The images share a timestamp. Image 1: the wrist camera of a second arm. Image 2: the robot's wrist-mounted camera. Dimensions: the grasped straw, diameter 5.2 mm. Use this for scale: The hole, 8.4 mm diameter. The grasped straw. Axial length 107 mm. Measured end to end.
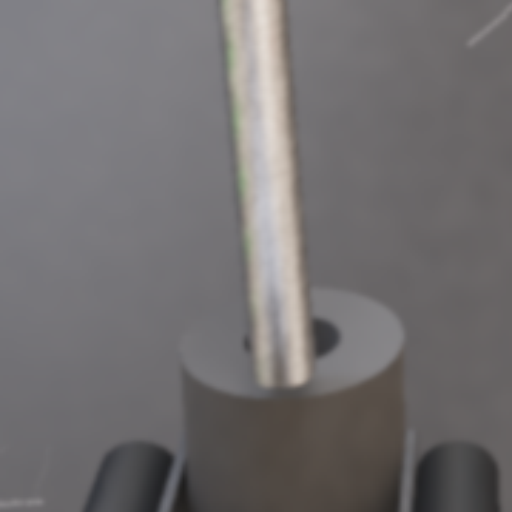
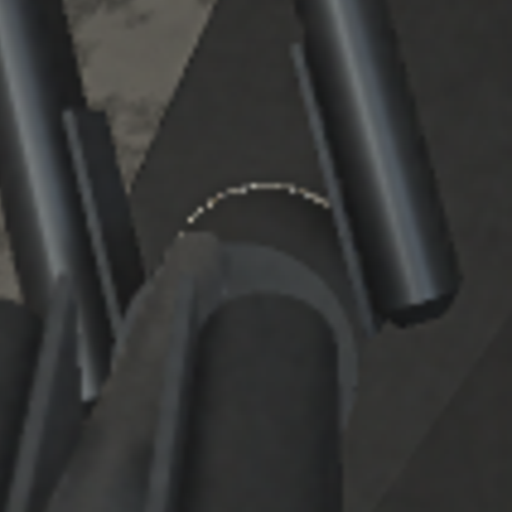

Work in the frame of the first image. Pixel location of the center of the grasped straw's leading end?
[283, 370]
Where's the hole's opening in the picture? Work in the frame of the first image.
[292, 339]
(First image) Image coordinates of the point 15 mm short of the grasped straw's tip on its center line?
[268, 197]
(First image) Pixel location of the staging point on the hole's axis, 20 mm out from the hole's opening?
[284, 122]
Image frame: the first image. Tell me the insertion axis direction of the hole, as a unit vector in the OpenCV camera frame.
[0.00, 0.97, 0.25]
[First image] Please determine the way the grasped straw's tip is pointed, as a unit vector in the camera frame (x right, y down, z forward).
[0.04, 0.97, 0.24]
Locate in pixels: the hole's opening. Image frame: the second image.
[234, 370]
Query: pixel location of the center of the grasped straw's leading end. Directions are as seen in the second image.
[197, 265]
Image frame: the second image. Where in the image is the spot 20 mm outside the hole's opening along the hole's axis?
[208, 432]
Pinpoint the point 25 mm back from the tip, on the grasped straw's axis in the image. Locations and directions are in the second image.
[173, 327]
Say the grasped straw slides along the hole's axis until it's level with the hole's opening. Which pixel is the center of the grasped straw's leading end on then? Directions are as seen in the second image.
[199, 261]
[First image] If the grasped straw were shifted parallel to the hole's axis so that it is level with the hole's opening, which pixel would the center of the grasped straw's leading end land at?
[284, 392]
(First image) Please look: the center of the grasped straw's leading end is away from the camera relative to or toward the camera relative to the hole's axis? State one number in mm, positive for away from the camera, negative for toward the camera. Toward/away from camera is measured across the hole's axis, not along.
-8.7
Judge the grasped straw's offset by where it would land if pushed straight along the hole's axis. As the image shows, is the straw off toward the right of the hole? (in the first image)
No
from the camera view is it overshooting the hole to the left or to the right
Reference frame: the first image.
to the left
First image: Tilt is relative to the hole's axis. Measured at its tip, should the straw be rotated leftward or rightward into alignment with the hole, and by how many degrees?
Leftward, 2°
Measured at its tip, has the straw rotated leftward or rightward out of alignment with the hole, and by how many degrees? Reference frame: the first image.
Rightward, 2°
